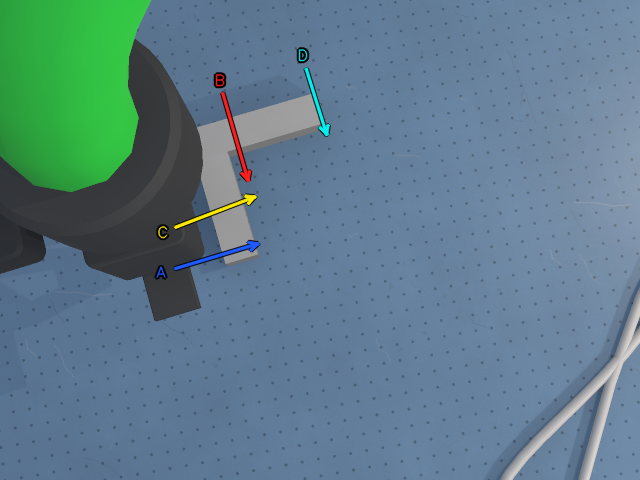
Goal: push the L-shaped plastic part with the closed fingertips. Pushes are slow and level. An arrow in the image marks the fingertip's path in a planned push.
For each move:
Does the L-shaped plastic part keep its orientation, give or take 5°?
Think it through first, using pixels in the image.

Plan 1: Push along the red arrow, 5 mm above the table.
Center of mass: (244, 164)
Path: (222, 93) to (247, 180)
The line of the push goes through the center of mass.
That leaves almost no lever to turn it.
Answer: Yes
